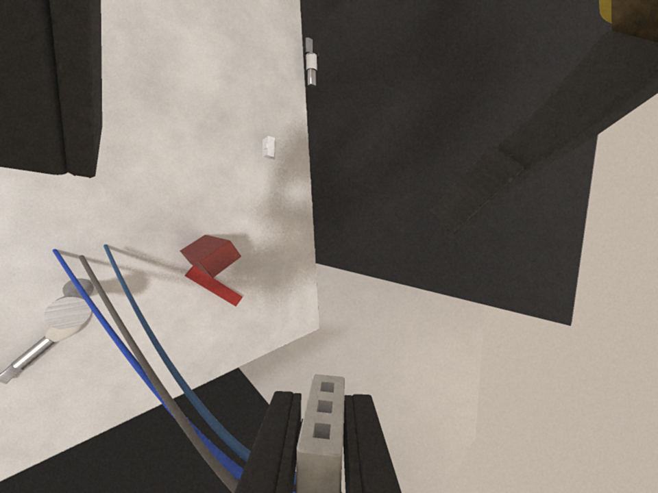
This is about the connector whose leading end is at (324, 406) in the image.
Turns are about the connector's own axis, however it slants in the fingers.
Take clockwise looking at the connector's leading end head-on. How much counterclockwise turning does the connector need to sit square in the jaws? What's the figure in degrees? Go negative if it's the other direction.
+4.6
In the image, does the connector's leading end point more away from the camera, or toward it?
Toward
